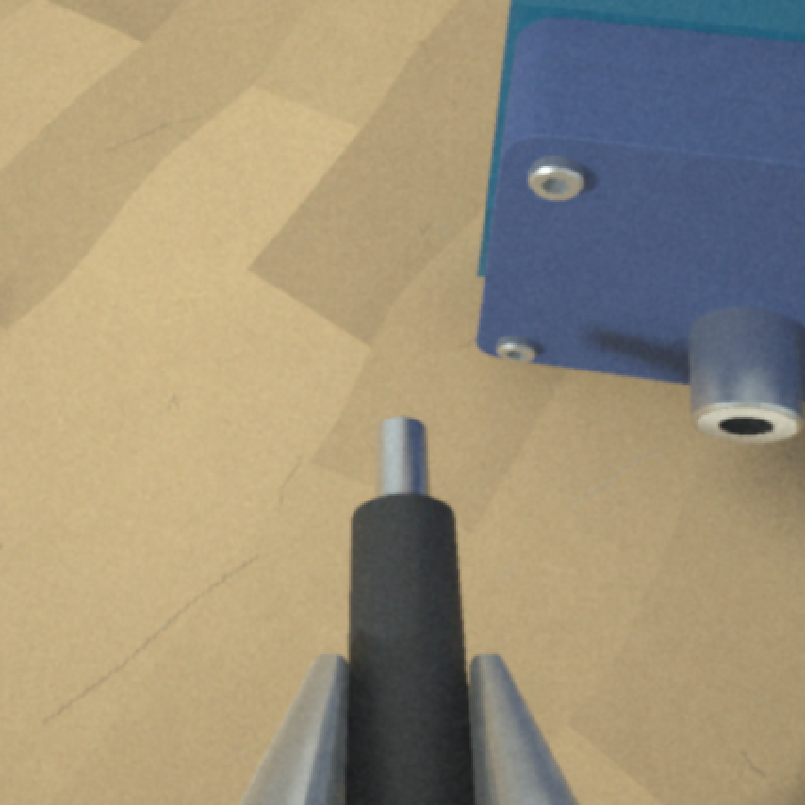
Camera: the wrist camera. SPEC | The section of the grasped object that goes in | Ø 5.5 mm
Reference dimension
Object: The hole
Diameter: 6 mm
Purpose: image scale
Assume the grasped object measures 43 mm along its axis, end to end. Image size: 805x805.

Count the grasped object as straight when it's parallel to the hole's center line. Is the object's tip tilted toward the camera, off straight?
No.

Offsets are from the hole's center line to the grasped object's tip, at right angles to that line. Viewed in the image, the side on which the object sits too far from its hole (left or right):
Left

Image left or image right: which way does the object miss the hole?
Image left

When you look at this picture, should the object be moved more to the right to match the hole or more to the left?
right

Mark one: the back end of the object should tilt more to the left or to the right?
left

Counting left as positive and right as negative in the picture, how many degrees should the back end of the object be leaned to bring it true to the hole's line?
12°

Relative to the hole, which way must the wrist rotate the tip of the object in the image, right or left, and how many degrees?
Right, 12 degrees

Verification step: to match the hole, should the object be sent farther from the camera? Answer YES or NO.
YES

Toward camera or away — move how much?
13 mm away from the camera.
